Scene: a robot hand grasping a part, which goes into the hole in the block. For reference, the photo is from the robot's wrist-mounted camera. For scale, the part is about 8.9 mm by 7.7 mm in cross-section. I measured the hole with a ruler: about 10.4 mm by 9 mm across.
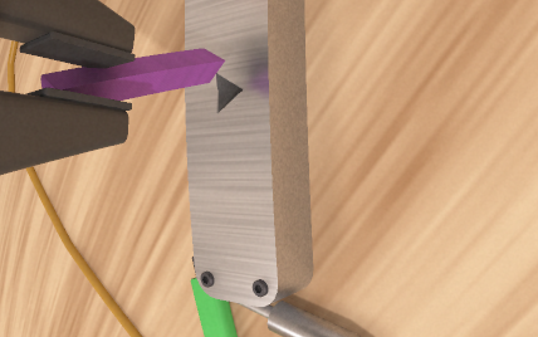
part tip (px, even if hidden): (214, 63)
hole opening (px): (225, 92)
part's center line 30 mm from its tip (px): (105, 82)
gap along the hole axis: 8 mm
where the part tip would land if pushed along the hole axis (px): (235, 66)
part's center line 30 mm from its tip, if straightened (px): (113, 52)
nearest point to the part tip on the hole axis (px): (204, 90)
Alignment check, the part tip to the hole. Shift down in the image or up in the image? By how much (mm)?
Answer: down, 7 mm
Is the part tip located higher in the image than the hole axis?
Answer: yes
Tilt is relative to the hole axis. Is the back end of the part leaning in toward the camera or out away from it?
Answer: away
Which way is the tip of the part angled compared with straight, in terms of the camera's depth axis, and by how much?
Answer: Toward the camera, 6.5°
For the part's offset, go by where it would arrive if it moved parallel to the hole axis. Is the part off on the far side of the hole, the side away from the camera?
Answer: No
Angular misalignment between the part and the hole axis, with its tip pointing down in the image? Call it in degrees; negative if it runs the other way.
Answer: -12.3
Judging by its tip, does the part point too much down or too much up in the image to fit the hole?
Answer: up
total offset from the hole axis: 7 mm
